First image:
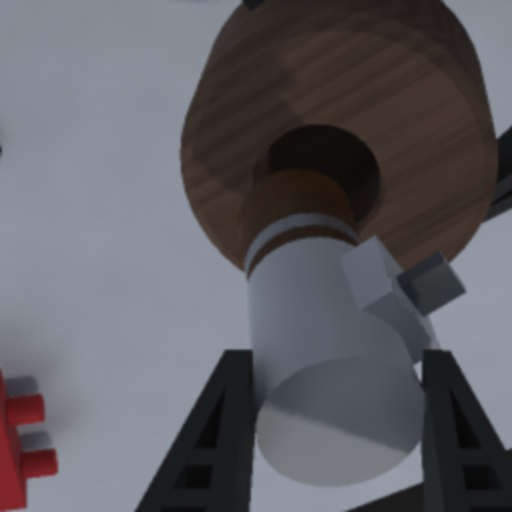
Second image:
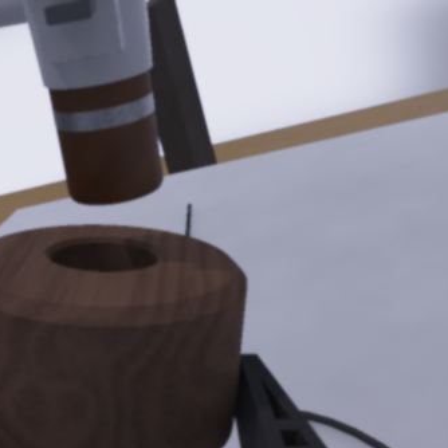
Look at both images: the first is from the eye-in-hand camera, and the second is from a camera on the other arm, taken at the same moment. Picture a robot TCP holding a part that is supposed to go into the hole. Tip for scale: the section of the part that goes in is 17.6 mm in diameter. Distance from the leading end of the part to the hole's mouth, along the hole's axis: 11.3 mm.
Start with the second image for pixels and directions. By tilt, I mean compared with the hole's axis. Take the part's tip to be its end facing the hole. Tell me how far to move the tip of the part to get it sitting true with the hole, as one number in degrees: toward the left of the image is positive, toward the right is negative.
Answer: 11°
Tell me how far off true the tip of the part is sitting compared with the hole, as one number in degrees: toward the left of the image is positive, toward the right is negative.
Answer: -11°
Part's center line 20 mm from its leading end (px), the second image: [97, 77]
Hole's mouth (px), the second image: [104, 253]
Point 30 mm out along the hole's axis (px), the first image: [310, 274]
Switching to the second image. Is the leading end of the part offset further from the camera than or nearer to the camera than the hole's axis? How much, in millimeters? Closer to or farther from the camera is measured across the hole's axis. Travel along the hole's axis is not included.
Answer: 2.9 mm further
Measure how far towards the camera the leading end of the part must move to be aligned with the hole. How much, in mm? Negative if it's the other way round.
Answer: +2.9
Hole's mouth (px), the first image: [319, 183]
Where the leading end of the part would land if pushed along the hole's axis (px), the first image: [298, 184]
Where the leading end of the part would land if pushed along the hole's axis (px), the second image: [114, 248]
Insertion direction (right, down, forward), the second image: [-0.02, 0.93, 0.38]
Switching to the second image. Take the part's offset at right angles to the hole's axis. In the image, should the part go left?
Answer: Yes
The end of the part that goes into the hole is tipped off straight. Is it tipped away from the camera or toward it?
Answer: away
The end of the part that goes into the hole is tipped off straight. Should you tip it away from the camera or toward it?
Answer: toward
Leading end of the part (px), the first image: [294, 215]
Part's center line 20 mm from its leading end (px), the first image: [311, 291]
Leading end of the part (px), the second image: [116, 189]
